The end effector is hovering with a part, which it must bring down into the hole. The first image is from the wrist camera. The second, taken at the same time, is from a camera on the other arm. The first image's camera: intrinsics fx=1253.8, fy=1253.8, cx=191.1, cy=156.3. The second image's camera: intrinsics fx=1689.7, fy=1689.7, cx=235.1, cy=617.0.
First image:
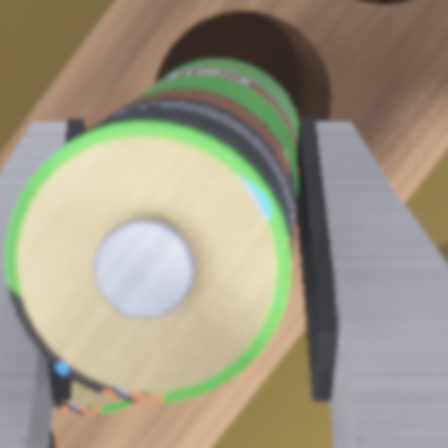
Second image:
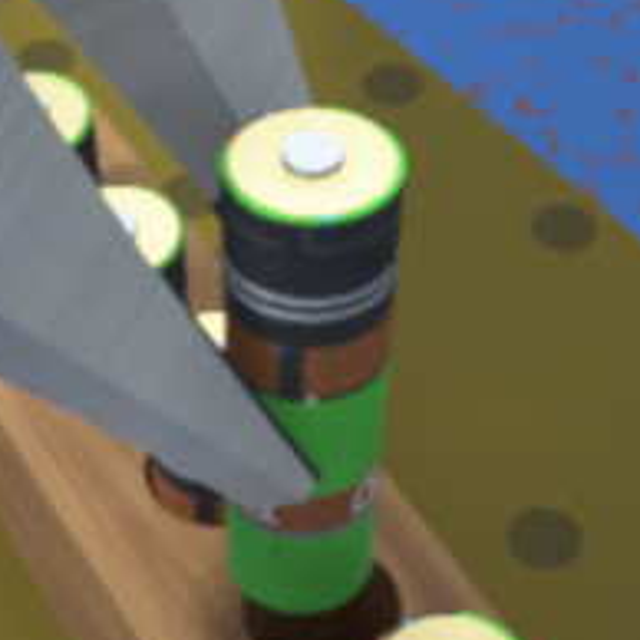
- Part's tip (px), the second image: (299, 557)
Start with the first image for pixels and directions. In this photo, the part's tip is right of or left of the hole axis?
Left
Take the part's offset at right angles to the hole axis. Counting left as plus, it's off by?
3.3 mm
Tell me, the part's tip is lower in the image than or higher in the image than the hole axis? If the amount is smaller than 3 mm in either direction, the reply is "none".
Lower
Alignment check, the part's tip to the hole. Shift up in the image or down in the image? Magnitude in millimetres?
4.8 mm up
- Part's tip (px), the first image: (218, 141)
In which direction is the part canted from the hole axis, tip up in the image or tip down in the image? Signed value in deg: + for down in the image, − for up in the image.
-1
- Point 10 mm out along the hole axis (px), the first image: (245, 106)
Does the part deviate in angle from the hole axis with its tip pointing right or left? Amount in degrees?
5 deg right
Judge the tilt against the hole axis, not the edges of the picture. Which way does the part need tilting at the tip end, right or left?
Left
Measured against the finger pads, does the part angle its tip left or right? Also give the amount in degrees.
5 deg right
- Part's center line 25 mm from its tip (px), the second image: (303, 437)
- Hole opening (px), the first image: (242, 100)
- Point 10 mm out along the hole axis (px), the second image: (322, 569)
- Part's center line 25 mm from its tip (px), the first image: (200, 171)
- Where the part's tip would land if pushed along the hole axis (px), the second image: (299, 579)
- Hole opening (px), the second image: (321, 607)
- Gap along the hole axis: 6.0 mm
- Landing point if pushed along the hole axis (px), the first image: (217, 136)
